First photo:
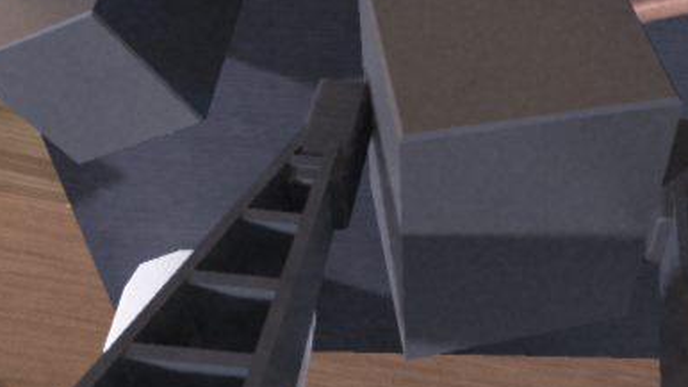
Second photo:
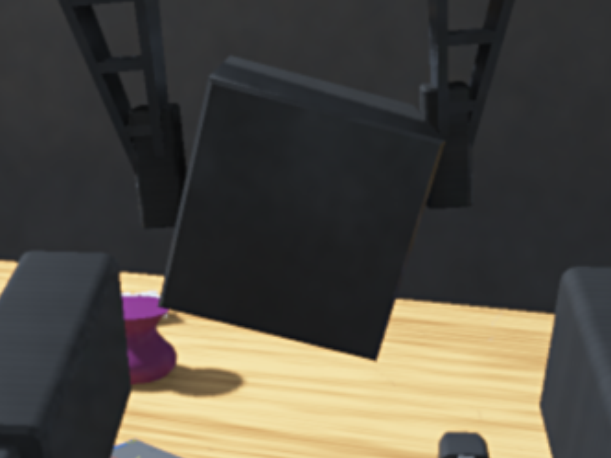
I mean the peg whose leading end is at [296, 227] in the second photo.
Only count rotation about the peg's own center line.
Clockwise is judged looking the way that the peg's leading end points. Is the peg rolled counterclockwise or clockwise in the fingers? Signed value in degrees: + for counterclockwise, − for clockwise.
+19
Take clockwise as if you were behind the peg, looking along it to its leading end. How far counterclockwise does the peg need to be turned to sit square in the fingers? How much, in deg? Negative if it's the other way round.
-19
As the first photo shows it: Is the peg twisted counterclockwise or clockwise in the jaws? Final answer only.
counterclockwise
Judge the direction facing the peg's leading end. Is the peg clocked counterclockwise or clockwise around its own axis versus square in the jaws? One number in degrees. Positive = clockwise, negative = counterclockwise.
+19
